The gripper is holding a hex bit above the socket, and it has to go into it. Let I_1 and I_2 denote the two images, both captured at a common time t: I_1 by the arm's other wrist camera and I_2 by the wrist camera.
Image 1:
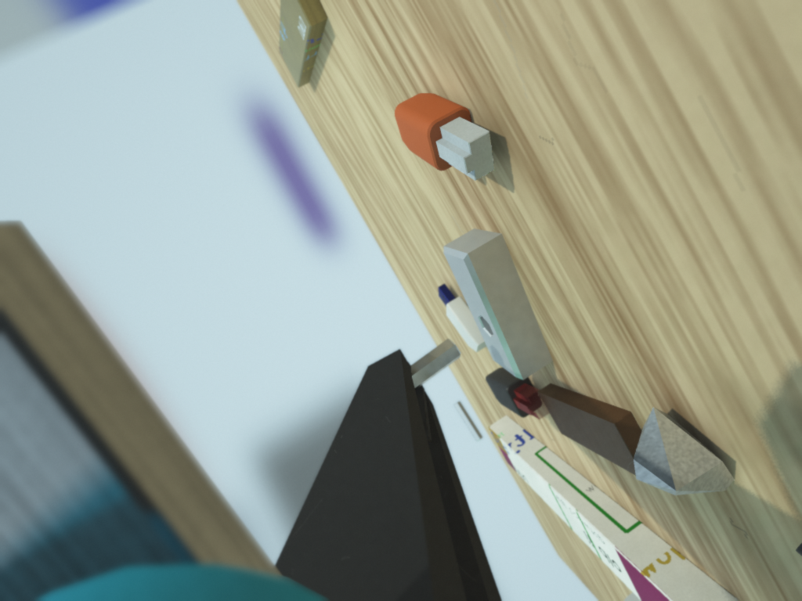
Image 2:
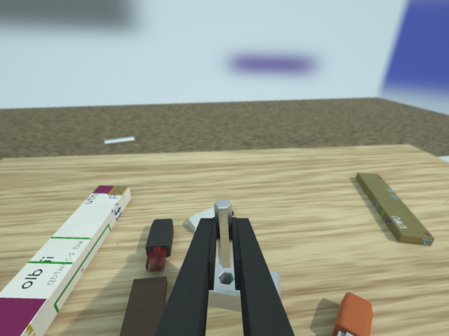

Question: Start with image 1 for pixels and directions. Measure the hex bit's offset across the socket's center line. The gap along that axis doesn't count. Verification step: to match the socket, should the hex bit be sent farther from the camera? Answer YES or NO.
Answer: YES
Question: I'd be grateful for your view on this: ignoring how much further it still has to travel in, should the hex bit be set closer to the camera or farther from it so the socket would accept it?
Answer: farther
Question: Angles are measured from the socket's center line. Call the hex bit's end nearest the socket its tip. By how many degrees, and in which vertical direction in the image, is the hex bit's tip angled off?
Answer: 4° up
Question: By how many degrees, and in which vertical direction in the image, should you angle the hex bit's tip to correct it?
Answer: 4° down
